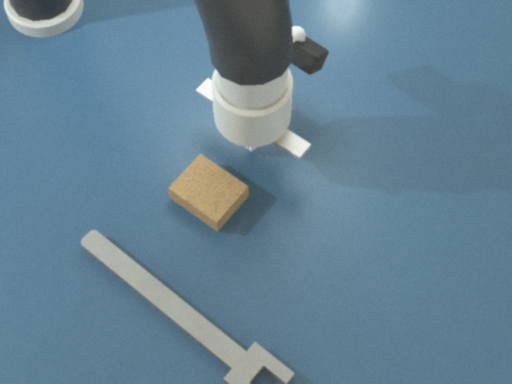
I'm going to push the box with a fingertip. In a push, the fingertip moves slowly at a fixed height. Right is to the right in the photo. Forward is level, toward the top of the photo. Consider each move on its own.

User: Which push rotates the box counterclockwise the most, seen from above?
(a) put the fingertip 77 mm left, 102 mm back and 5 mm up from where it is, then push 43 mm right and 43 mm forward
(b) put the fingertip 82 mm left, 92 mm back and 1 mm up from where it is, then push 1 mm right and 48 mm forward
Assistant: (a)
